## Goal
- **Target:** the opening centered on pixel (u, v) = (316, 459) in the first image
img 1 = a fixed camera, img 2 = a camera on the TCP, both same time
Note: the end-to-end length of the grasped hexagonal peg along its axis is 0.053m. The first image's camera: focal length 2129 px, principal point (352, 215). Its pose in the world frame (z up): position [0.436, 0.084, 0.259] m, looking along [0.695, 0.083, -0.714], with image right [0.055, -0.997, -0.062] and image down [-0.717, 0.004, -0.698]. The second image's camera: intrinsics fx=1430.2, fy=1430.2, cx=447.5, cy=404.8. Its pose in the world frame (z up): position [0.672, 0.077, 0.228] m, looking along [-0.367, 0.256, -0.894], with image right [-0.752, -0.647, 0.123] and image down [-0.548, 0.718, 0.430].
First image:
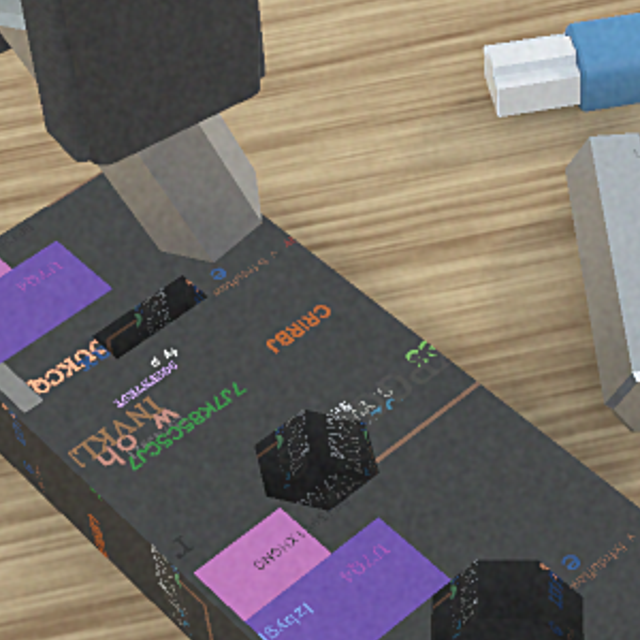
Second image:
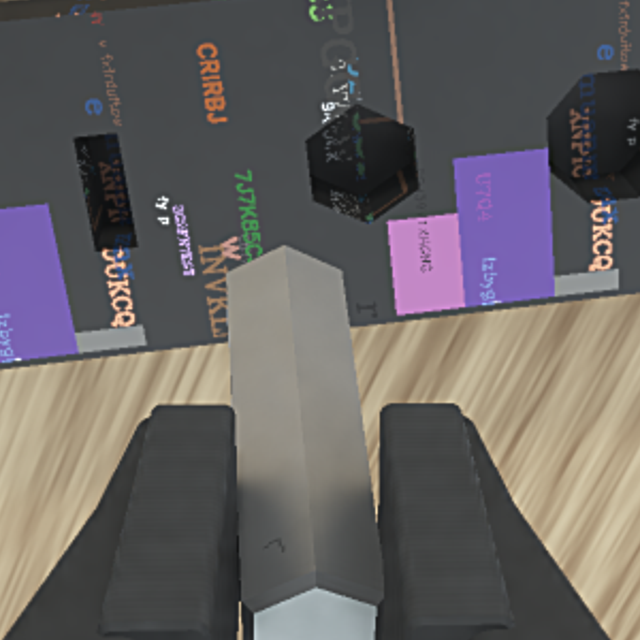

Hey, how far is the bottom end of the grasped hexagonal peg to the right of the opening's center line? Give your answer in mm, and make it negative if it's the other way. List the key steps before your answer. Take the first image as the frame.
Tip at (211, 215), opening at (316, 459)
Gap along the axis ≈ 42.3 mm
Pushed straight in, it lands at (242, 417)
Its miss has a component of 67.0 px to the left
Scale that way ≈ 6.95 px/mm
Offset = 67.0 / 6.95 = 9.6 mm
So: -9.6
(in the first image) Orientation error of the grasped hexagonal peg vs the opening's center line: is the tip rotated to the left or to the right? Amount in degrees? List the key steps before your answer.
Tip at (211, 215)
10 mm back along its center line: (184, 175)
If it were straight, that would be at (202, 161)
The difference has a component of 20.0 px to the left
At about 7.84 px/mm, that's 20.0 / 7.84 = 2.6 mm
Its rear end leans asin(2.6 / 10) = 15° that way, so its tip points to the right
So: Right, 15°
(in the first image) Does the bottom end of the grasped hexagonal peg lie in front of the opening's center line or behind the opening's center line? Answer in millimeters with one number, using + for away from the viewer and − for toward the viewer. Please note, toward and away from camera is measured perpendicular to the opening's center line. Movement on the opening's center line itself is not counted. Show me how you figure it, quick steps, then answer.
The first image: tip at (211, 215), opening at (316, 459)
The second image: tip at (283, 291), opening at (362, 165)
Let g be the gap along the axis, d the offset away from the first image's camera, and s the offset to the right in the first image
s ≈ -9.7 mm
In the first image it looks 33.3 mm out along the axis: 0.62 g + 0.79 d + 0.02 s = 33.3
In the second image it looks 12.8 mm out along the axis: 0.28 g - 0.64 d - 0.71 s = 12.8
Solving: g = 42.2 mm, d = 9.2 mm
So: 9.2
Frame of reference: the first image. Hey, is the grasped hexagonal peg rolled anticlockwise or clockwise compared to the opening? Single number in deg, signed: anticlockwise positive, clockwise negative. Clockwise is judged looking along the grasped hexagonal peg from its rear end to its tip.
-7
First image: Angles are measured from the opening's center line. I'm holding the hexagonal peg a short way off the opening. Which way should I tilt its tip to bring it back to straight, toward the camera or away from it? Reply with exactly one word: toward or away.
toward
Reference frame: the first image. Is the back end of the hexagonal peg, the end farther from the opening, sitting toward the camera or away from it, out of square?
Toward the camera
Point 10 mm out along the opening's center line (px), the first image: (311, 414)
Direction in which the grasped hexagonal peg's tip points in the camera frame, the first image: [0.29, 0.51, 0.81]
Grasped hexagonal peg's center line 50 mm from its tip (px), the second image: (312, 606)
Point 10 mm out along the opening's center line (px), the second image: (367, 184)
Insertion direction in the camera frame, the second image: [-0.12, -0.43, 0.89]
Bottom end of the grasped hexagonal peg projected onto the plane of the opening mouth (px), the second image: (277, 191)
